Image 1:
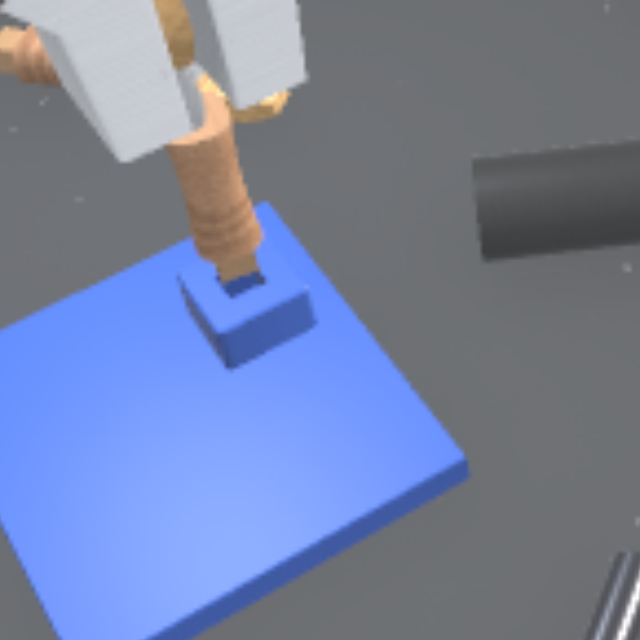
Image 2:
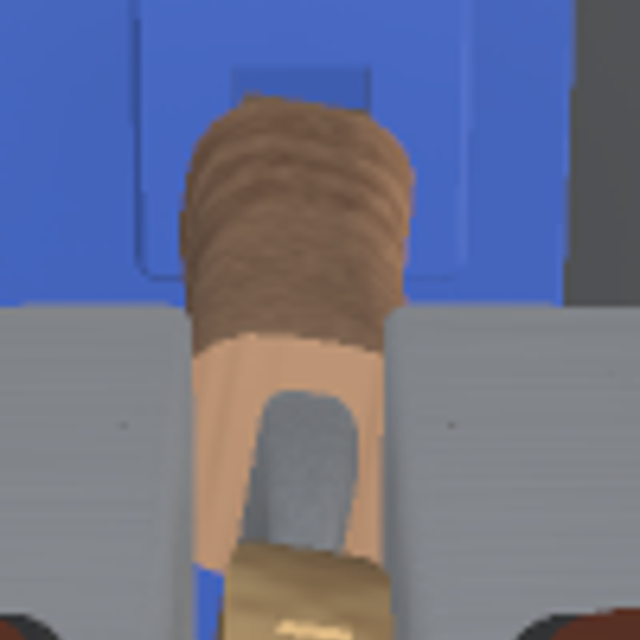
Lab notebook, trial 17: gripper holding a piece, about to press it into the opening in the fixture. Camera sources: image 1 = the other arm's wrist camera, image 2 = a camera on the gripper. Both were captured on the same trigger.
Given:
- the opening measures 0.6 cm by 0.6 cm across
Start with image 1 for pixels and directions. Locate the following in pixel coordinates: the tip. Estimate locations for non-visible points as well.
(235, 264)
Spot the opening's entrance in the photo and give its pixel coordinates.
(241, 279)
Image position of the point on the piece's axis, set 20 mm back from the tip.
(207, 168)
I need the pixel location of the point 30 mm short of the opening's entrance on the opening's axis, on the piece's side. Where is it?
(197, 134)
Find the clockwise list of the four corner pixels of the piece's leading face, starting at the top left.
(211, 257), (248, 244), (260, 270), (222, 283)
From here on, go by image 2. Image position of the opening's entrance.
(300, 130)
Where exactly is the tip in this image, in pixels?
(297, 159)
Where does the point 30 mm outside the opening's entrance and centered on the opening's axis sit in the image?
(294, 424)
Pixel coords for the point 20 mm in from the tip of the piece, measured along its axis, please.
(294, 349)
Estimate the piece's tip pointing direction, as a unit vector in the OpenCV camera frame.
[0.01, -0.42, 0.91]
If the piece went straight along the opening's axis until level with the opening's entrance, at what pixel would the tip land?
(297, 131)
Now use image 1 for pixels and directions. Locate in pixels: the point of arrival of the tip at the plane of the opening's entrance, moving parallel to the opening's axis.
(240, 279)
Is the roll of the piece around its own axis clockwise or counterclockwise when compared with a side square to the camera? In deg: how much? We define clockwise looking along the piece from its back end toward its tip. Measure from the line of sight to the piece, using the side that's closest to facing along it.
Can't tell exactly from this view: somewhere between 23° clockwise and 14° counterclockwise. I'd look again from closer, or from another side.
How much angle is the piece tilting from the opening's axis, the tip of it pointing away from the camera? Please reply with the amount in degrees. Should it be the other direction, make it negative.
0
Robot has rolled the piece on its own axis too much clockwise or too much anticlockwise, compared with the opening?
clockwise
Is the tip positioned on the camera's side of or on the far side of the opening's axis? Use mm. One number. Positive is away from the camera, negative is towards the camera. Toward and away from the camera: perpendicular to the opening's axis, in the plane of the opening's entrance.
0
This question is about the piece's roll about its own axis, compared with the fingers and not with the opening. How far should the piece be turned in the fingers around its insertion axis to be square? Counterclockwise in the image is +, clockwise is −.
9°
